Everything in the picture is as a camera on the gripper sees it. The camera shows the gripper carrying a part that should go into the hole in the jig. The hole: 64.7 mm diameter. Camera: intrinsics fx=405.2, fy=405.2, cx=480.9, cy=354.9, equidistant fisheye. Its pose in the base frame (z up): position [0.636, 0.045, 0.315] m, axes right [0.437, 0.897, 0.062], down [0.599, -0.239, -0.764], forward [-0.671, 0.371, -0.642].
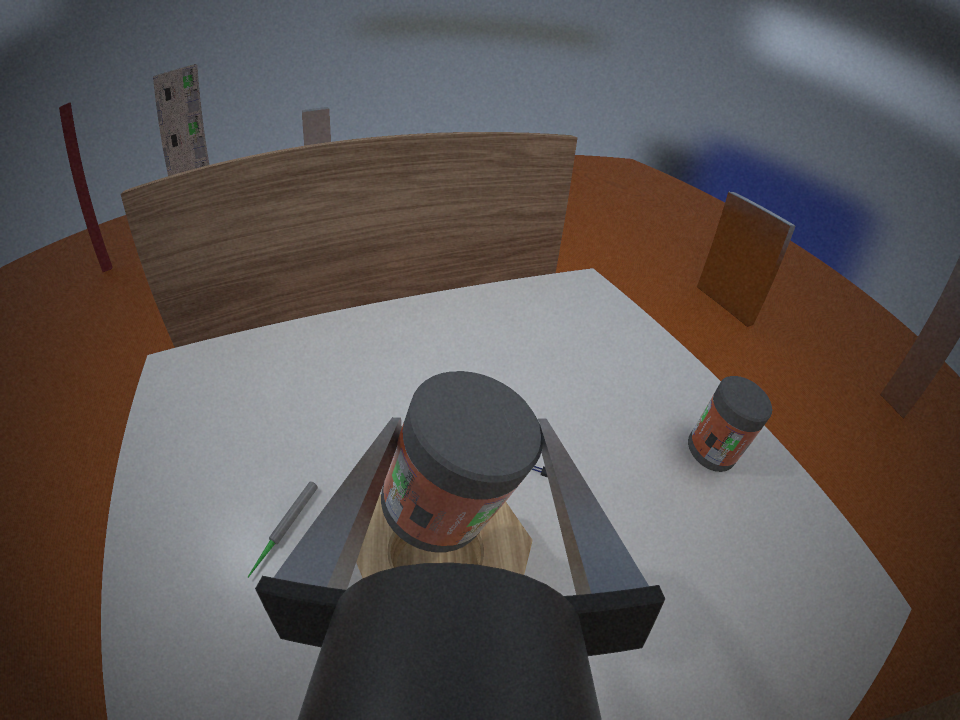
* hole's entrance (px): (435, 550)
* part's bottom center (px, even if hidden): (433, 504)
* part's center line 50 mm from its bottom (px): (457, 460)
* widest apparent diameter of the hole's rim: 91 px
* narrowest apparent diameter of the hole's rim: 81 px
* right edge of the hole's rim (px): (480, 546)
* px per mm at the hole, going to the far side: 1.3
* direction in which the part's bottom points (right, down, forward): [-0.34, 0.73, 0.60]
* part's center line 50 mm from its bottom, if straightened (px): (429, 457)
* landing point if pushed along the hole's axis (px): (435, 543)

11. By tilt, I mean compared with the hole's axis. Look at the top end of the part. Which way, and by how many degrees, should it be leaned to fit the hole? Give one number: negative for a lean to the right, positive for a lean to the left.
+16°

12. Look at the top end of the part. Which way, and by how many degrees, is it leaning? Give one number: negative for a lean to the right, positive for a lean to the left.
-16°

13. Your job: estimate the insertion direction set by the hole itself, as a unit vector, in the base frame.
[0.00, 0.00, -1.00]

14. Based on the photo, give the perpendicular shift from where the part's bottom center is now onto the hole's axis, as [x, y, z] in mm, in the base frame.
[5.3, -2.4, 0.0]

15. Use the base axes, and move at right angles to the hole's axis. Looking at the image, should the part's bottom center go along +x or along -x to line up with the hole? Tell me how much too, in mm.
+x, 5 mm

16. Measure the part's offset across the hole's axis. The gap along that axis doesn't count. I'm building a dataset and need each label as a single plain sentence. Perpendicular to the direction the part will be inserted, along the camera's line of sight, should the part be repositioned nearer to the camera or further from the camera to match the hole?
It should be repositioned nearer to the camera.

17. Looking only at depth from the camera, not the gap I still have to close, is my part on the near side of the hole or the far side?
It's on the far side.
